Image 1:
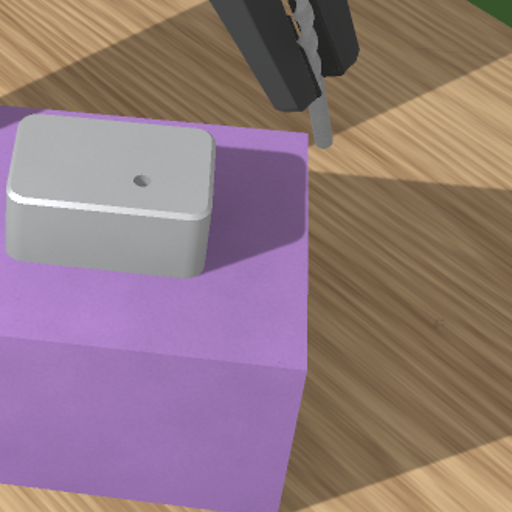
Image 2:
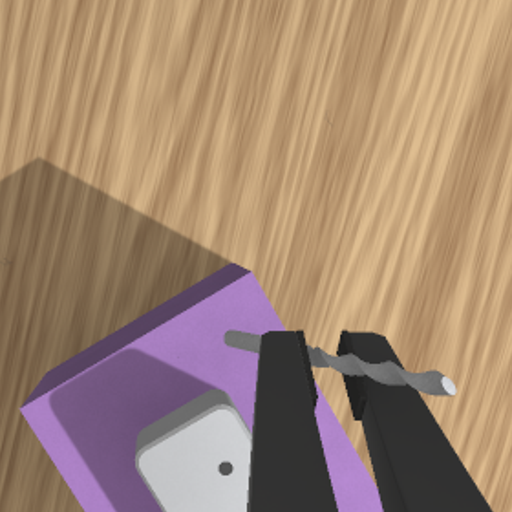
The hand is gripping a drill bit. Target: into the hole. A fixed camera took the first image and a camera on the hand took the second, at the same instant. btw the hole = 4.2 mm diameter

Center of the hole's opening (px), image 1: [142, 180]
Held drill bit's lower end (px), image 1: [323, 141]
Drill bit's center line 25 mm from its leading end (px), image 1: [314, 87]
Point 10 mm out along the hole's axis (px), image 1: [145, 150]
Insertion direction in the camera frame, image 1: [0.04, 0.73, 0.69]
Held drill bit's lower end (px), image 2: [230, 337]
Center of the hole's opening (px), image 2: [225, 468]
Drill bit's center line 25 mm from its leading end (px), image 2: [295, 352]
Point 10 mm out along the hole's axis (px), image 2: [229, 480]
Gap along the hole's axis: 35.2 mm
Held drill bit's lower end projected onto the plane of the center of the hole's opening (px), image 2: [217, 318]
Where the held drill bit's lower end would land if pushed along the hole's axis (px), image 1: [302, 254]
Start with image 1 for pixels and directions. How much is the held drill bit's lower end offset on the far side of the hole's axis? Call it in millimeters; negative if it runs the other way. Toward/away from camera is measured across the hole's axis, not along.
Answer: -17.2
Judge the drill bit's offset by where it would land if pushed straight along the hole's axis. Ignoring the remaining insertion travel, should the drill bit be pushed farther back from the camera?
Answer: Yes.
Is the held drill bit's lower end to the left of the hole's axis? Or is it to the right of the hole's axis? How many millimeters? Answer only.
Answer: 38.9 mm right
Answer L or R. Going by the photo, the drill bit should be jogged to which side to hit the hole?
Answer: L
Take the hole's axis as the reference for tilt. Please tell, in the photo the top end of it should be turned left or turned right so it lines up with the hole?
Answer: right
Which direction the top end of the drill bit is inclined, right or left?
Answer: It is inclined to the left.
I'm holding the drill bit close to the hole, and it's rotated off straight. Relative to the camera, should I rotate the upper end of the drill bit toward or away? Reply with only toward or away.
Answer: away
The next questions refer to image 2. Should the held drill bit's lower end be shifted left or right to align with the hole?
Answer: Right
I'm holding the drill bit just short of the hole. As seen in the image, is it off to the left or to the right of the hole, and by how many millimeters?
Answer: To the left, 2.8 mm
